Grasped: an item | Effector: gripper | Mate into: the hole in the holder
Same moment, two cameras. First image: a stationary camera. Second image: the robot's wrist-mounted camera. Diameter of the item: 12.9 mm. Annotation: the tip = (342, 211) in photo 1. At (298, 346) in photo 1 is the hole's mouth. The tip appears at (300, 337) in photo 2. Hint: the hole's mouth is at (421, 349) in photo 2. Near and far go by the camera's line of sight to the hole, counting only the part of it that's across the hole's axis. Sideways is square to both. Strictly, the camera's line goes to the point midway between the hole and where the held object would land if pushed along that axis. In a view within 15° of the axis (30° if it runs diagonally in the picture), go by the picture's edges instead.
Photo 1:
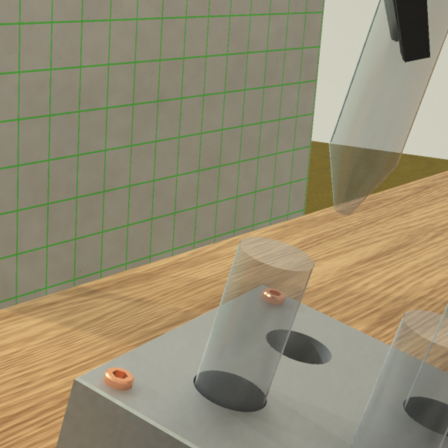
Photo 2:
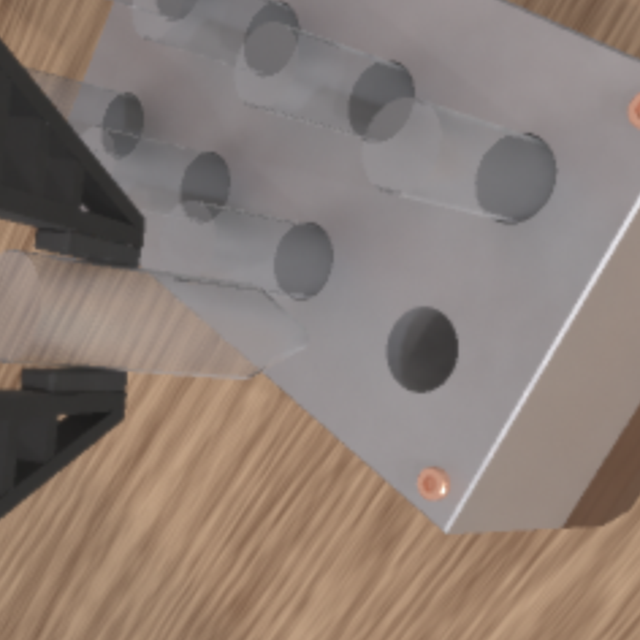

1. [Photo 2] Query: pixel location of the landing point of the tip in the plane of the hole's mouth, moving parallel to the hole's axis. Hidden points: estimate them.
(426, 351)
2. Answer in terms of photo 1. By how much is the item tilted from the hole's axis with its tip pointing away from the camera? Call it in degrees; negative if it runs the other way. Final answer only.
0
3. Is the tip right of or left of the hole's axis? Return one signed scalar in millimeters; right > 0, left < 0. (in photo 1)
-1.0
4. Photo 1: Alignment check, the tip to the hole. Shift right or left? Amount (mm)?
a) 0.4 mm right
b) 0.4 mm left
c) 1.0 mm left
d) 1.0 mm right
d
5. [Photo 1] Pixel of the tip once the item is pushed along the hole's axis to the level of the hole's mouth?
(293, 344)
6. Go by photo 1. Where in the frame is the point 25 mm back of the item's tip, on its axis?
(388, 84)
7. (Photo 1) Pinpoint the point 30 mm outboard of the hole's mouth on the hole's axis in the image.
(348, 210)
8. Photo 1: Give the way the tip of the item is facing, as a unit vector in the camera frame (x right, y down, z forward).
[-0.22, 0.88, 0.42]
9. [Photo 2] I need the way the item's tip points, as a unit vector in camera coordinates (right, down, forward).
[0.76, 0.06, 0.65]
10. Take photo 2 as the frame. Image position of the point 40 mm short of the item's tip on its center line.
(76, 313)
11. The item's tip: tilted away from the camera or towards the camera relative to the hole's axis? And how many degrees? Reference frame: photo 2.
0 degrees
